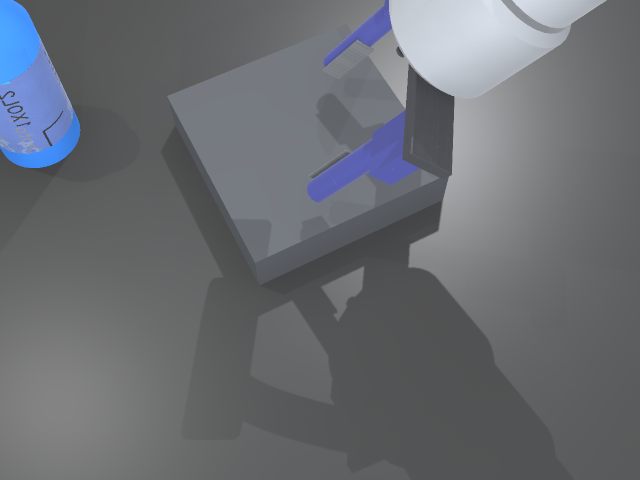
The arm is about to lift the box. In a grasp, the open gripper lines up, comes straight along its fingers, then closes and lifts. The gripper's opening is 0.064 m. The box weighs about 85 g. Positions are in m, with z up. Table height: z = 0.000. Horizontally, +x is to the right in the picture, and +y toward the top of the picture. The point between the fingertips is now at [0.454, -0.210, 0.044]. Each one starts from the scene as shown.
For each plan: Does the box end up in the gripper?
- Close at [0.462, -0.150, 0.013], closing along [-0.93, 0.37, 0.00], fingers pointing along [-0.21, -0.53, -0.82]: No.
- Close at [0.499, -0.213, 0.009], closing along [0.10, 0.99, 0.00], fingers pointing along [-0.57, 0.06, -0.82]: No.
